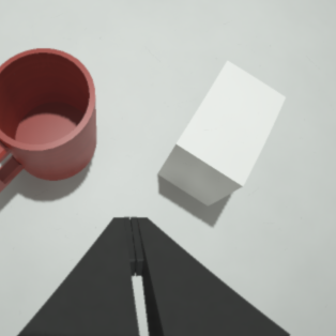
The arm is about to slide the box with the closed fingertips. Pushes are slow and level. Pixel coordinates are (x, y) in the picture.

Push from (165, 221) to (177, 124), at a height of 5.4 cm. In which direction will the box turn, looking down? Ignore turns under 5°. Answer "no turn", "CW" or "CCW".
CW
